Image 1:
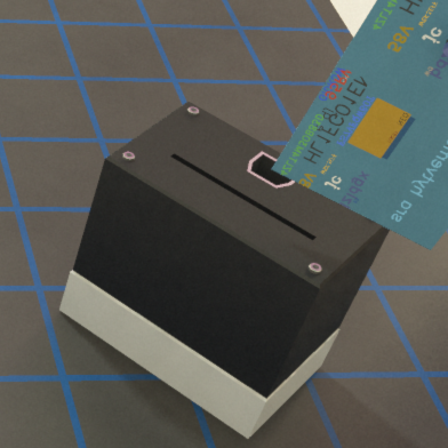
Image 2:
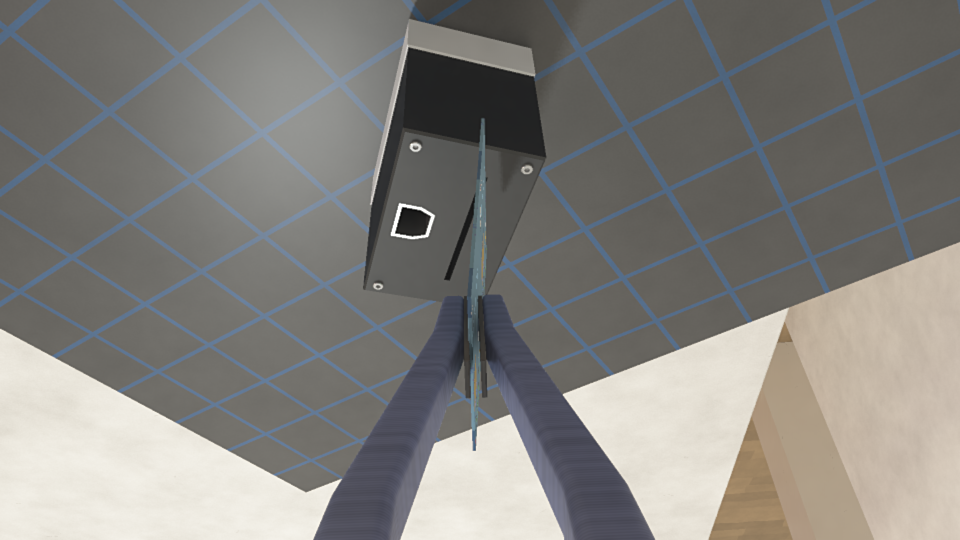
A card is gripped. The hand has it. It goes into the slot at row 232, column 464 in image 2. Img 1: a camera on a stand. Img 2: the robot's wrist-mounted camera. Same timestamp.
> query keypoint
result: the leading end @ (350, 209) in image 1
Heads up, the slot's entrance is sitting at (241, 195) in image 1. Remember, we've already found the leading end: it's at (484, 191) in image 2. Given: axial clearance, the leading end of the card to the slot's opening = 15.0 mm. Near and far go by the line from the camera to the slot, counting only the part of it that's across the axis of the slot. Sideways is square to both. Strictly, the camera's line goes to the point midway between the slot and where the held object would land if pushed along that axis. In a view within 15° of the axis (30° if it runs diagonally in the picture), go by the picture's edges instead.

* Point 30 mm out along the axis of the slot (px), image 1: (270, 122)
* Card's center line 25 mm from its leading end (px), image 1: (393, 147)
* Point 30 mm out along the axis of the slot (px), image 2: (465, 290)
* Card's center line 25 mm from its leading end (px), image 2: (481, 235)
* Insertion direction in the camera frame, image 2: [-0.03, -0.73, 0.69]
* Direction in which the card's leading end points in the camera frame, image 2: [0.04, -0.62, 0.78]
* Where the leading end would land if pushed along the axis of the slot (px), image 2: (482, 163)
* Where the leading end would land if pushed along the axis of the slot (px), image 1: (333, 244)
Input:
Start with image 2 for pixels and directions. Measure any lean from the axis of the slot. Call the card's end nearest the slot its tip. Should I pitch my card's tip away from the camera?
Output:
No.
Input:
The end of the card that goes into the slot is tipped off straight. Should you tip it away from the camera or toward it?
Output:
toward
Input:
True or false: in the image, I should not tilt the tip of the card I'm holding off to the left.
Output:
False
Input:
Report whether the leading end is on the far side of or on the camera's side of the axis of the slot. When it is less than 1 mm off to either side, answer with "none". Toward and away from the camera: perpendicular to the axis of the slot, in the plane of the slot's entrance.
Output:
Camera's side
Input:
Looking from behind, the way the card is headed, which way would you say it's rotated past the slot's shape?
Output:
Counterclockwise.
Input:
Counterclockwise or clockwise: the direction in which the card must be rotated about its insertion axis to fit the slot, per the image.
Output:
clockwise
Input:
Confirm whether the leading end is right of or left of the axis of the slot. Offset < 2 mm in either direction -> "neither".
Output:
Right
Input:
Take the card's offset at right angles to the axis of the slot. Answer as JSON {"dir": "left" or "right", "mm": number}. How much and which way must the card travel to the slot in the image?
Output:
{"dir": "left", "mm": 7.6}
